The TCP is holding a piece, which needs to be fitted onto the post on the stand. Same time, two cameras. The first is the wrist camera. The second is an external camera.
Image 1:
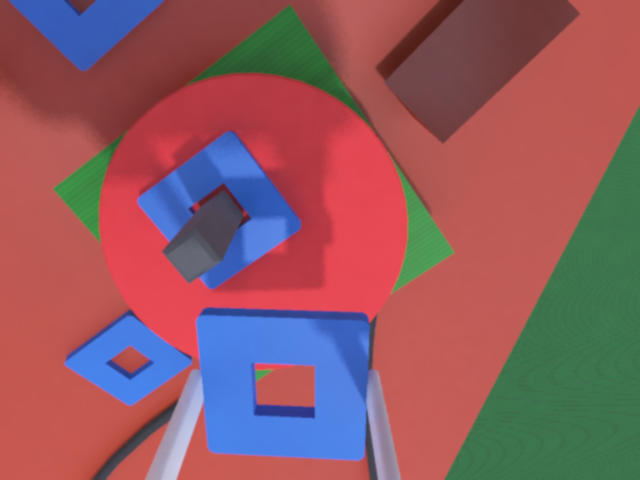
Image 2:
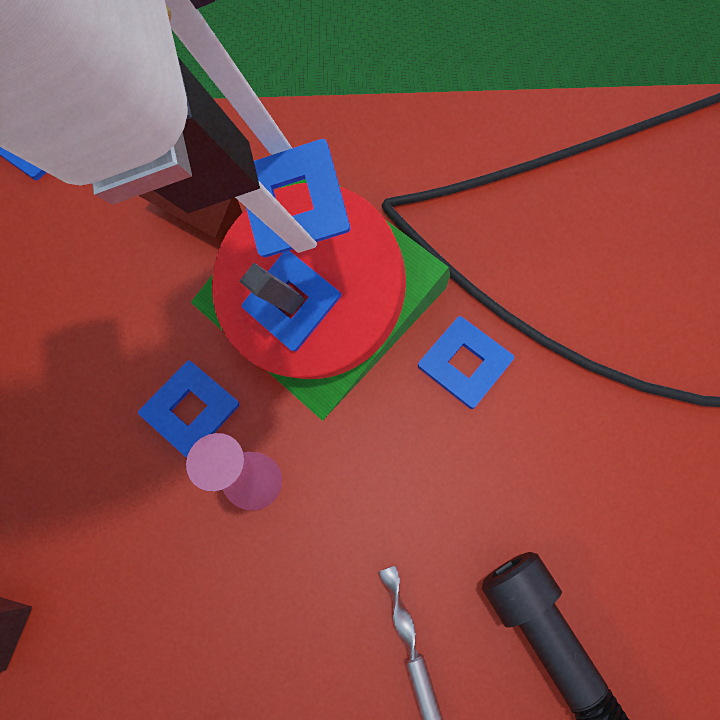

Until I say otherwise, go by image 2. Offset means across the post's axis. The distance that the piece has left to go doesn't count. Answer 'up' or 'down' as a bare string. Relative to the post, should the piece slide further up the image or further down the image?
down
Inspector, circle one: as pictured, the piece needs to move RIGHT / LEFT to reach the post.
Left
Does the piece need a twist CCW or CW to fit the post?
It needs a 35° twist CCW.
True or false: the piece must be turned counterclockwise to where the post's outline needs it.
True
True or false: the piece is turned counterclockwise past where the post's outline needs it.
False
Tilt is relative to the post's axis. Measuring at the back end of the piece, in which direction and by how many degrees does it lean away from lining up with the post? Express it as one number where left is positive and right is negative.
-5°
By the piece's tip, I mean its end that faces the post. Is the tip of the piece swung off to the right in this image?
No.
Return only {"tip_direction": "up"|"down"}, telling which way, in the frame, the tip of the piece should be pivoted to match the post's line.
{"tip_direction": "down"}
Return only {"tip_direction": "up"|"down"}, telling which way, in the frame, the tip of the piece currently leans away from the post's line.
{"tip_direction": "up"}
